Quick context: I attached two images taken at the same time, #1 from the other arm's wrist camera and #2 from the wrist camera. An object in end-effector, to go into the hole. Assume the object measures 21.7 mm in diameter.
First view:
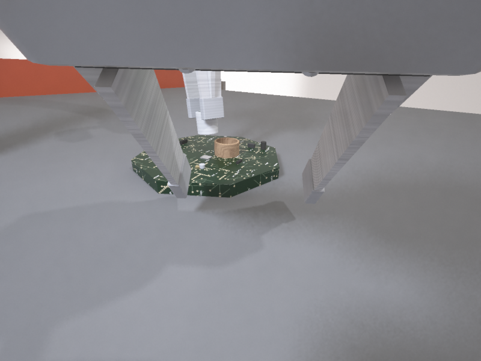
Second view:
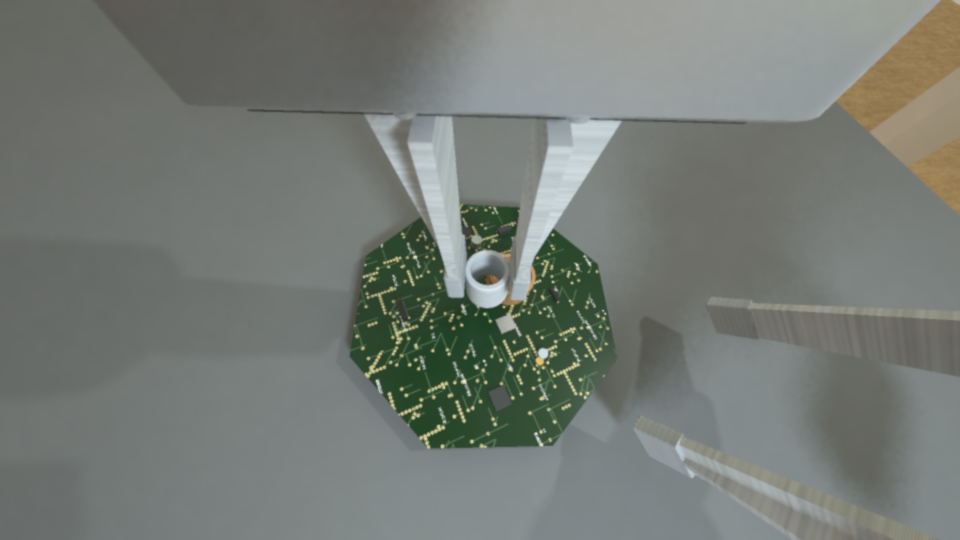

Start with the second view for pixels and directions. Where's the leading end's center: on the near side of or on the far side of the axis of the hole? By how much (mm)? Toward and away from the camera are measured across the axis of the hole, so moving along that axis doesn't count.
18.0 mm to the near side
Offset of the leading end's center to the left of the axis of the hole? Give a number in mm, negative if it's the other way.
10.2
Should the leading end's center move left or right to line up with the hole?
Right
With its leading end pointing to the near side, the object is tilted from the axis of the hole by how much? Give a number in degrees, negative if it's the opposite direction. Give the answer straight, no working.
-3
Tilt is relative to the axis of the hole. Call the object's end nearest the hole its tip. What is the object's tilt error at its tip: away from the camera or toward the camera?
The tip is off by 3° away from the camera.
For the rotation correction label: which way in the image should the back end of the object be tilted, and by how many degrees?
Right, 6°
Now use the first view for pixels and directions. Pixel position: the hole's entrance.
(226, 140)
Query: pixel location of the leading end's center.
(208, 132)
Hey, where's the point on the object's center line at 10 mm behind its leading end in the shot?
(207, 123)
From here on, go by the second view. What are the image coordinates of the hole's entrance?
(512, 273)
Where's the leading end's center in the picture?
(487, 288)
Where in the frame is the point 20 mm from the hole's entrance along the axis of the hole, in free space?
(519, 256)
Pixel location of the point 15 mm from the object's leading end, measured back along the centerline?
(487, 276)
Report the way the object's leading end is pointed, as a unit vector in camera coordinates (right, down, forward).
[0.01, 0.46, 0.89]
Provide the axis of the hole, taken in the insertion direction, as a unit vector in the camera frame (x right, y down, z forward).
[-0.11, 0.46, 0.88]
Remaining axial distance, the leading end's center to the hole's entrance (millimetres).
7.3 mm
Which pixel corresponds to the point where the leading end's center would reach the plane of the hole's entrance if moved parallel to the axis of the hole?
(485, 294)
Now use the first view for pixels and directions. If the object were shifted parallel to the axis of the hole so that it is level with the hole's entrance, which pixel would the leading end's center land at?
(208, 139)
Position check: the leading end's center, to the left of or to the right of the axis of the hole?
Left
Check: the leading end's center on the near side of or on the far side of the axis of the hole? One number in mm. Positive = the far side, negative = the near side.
5.3
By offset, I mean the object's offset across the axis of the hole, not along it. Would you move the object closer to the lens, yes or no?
Yes
